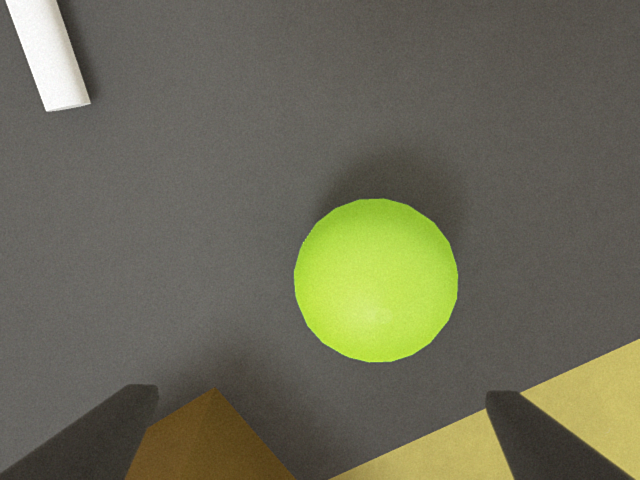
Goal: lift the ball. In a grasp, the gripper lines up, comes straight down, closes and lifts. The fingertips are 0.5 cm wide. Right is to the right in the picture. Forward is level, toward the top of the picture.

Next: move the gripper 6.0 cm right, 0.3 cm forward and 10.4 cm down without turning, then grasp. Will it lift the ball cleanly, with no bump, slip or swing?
No

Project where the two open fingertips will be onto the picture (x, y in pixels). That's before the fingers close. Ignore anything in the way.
[399, 223] and [553, 225]

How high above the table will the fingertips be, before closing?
4.2 cm
